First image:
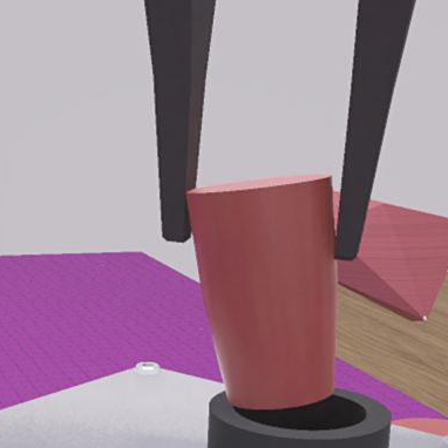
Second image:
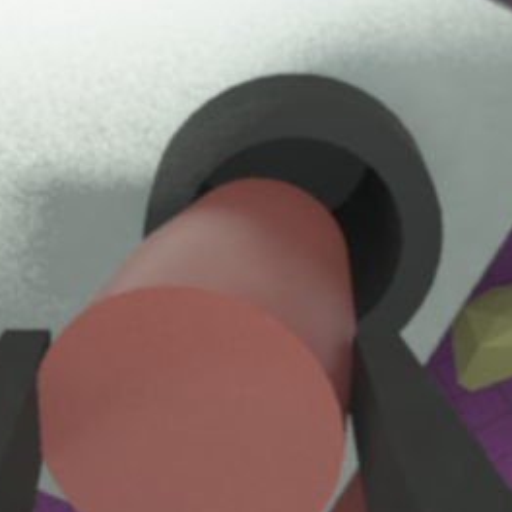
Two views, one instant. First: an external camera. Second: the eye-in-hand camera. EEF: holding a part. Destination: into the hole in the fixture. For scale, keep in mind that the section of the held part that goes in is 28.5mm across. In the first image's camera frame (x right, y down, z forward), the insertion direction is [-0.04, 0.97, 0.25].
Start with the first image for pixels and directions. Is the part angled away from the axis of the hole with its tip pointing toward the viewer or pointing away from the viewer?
Toward

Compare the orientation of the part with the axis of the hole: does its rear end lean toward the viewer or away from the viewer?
Away

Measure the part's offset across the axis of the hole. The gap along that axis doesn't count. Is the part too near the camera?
Yes

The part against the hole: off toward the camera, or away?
toward the camera

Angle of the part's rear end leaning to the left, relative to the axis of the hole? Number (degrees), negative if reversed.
9
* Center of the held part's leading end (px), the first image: x=280, y=394
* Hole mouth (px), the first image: x=299, y=408
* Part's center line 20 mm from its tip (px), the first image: x=271, y=302
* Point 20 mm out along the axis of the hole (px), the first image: x=305, y=318
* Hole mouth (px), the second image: x=291, y=245
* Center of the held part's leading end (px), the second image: x=259, y=264
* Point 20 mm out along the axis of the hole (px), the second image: x=296, y=310
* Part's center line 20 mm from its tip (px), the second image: x=231, y=326
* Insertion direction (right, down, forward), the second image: [0.06, -0.48, 0.88]
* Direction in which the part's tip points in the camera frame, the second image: [0.23, -0.45, 0.87]
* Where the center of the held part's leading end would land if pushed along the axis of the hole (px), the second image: x=259, y=254
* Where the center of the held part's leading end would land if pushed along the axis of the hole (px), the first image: x=279, y=408
